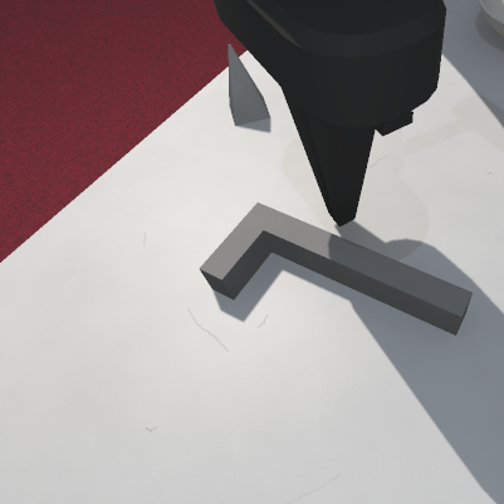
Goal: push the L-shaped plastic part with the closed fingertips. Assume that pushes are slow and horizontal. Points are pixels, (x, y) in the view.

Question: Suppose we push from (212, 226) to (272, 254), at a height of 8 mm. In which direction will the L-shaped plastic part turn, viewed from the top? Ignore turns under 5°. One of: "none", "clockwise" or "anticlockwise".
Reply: none
